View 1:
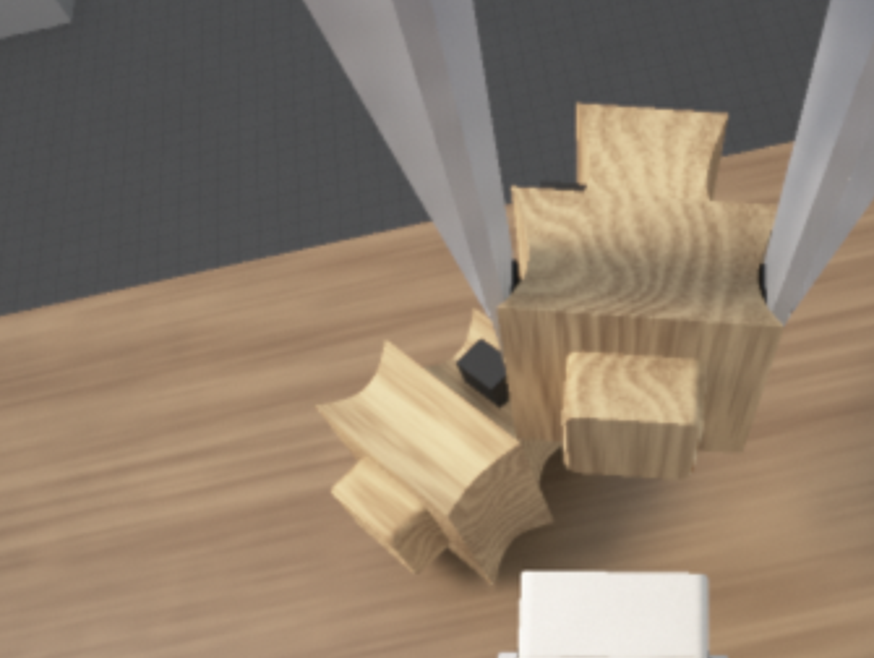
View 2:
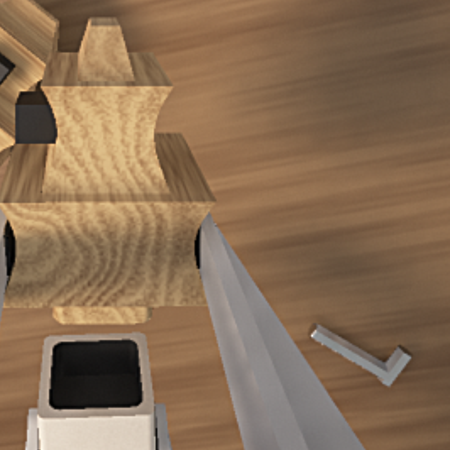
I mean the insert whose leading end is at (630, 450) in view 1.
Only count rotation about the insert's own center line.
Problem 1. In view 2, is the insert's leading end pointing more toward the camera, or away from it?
Away
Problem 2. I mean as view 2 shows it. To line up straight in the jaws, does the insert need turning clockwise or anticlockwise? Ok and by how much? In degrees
1.1° clockwise
